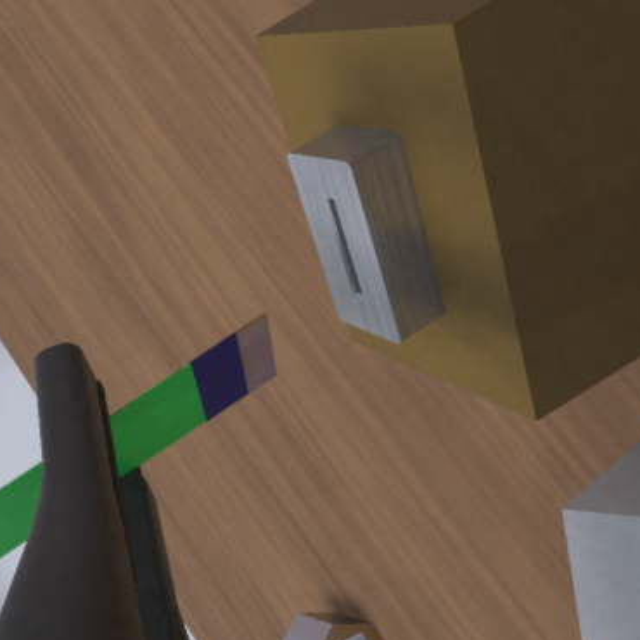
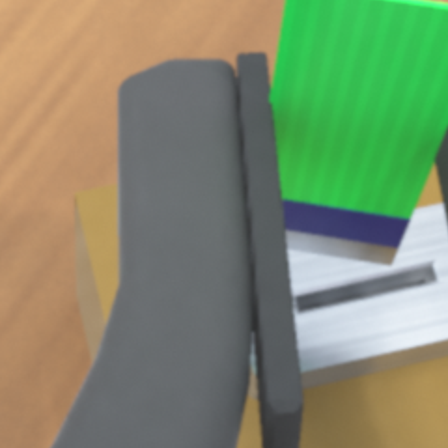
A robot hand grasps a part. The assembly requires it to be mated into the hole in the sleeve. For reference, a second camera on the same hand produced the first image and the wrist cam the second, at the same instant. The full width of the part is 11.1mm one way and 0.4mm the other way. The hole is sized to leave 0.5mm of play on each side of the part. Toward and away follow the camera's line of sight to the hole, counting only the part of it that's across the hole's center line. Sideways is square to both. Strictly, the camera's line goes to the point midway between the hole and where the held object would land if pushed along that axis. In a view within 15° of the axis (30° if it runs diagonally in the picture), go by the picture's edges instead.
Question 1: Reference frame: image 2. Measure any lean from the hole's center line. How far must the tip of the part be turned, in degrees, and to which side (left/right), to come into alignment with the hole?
2 degrees, left

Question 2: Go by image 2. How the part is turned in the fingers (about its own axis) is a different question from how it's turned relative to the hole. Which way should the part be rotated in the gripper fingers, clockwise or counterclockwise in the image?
Counterclockwise

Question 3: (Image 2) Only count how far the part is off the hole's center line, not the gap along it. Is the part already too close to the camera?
Yes

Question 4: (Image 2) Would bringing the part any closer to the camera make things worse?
Yes

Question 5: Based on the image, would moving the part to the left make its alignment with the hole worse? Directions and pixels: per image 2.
Yes

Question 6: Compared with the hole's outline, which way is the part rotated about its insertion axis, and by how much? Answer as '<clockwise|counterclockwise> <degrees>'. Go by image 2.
clockwise 23

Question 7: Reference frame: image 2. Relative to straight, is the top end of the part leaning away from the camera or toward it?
It leans 2 degrees toward the camera.

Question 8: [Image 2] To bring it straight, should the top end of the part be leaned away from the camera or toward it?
Lean it 2 degrees away from the camera.

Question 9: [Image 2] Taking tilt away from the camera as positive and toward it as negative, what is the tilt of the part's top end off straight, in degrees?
-2°
